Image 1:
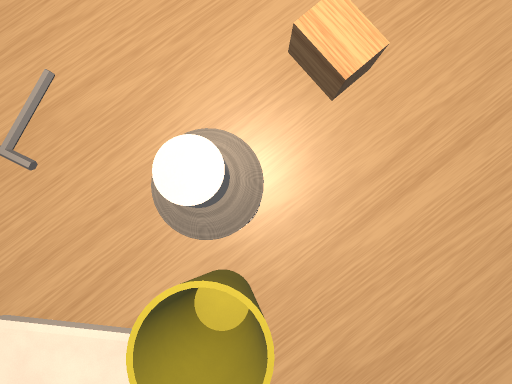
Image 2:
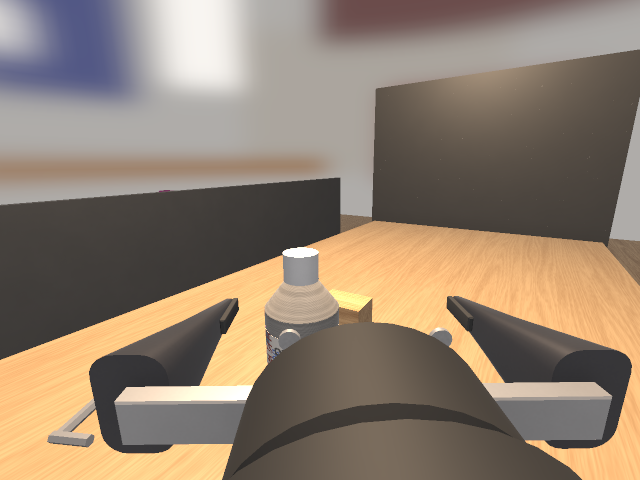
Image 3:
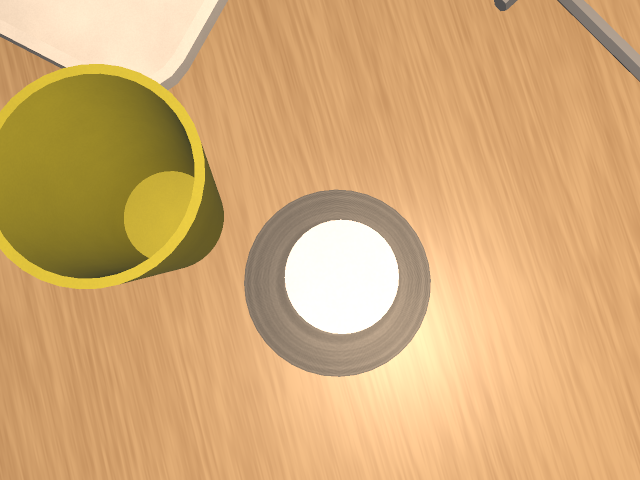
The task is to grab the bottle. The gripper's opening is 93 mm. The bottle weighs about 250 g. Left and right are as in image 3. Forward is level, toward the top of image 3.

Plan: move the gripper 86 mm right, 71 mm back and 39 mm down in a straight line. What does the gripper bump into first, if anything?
The cup
